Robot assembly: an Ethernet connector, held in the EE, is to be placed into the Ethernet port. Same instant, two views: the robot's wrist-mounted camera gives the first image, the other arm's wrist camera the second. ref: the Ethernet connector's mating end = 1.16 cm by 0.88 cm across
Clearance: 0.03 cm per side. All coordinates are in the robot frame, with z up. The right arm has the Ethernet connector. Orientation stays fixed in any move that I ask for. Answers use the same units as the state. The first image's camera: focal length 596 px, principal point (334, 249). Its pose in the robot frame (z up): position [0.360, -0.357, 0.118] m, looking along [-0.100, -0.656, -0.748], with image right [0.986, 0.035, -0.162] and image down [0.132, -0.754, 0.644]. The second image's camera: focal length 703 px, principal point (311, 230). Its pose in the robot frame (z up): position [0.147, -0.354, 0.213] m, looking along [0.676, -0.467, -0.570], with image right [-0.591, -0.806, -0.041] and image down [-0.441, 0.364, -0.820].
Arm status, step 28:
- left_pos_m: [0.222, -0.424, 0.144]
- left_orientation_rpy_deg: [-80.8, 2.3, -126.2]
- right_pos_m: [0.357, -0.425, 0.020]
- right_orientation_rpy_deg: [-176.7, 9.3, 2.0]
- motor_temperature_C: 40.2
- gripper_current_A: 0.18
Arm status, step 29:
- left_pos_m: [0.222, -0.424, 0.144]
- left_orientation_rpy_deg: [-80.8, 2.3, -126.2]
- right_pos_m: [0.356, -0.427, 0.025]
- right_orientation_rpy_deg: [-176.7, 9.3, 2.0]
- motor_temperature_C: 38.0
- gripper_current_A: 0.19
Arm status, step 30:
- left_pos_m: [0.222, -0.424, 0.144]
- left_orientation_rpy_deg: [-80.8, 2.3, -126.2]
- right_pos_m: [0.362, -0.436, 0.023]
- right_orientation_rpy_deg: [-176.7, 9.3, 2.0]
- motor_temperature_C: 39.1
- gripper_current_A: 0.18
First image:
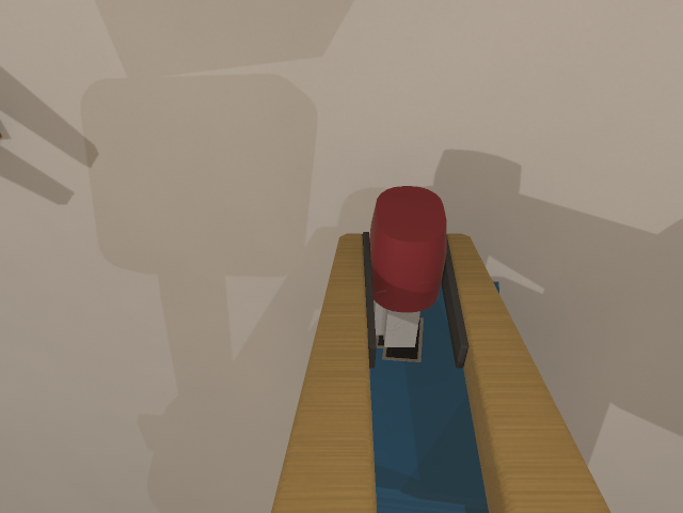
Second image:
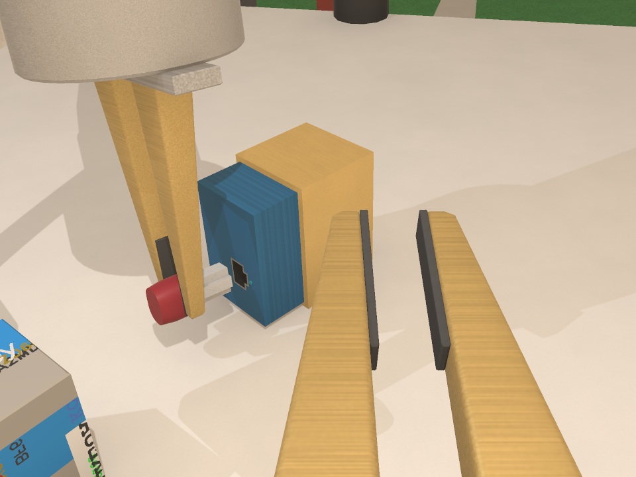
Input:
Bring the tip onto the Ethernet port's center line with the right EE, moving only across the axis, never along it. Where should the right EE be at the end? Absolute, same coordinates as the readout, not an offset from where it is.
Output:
[0.363, -0.436, 0.020]
